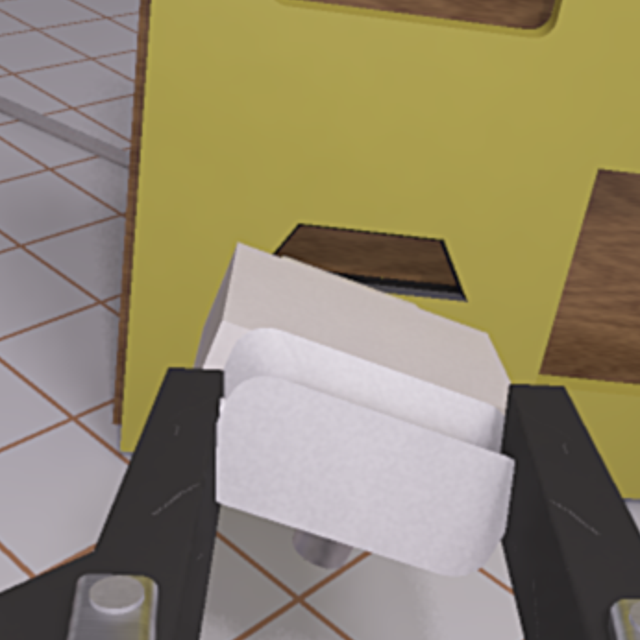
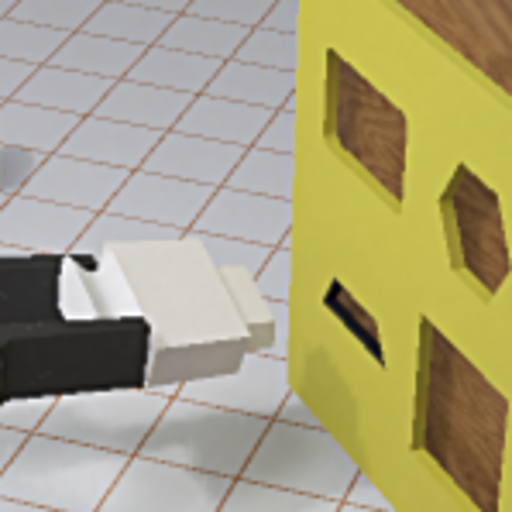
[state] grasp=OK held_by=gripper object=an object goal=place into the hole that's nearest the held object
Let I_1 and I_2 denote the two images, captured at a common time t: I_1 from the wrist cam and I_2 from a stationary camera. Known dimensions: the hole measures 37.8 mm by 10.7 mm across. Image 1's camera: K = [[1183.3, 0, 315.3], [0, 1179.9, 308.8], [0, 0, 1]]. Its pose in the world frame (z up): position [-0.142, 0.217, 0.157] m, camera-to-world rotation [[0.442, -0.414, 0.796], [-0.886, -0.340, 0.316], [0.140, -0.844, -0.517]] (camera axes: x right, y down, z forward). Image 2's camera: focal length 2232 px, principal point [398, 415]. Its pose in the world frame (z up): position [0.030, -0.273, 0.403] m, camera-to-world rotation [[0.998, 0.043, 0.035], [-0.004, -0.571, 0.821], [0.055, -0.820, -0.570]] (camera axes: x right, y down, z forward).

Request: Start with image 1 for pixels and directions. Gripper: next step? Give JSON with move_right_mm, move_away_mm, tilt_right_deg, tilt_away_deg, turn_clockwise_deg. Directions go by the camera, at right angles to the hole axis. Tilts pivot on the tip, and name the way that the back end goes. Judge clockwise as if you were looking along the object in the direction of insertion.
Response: {"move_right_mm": 4.8, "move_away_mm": 9.8, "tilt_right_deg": -1, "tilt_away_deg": 7, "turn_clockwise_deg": -14}

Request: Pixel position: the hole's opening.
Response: [366, 261]

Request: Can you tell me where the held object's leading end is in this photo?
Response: [341, 298]

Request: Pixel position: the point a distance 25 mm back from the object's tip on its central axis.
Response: [350, 369]

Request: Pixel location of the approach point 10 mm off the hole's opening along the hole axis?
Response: [369, 289]

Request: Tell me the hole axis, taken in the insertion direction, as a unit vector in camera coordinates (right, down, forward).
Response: [-0.03, -0.53, 0.85]

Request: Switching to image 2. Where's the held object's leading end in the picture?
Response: [257, 301]

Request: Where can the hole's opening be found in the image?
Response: [354, 316]

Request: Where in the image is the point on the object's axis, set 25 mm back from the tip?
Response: [177, 309]

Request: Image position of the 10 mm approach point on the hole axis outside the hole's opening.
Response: [323, 324]

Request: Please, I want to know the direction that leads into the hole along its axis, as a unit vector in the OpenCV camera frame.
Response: [0.88, -0.23, 0.42]

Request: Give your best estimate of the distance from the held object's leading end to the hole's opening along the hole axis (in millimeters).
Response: 28

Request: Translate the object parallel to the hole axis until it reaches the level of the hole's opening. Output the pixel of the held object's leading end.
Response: [344, 281]

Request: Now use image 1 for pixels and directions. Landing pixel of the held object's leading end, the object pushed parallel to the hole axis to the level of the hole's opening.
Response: [334, 217]

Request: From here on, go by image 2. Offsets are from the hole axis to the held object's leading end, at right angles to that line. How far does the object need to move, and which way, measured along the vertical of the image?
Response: 11 mm toward the bottom

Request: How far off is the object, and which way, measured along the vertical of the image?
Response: 11 mm toward the top
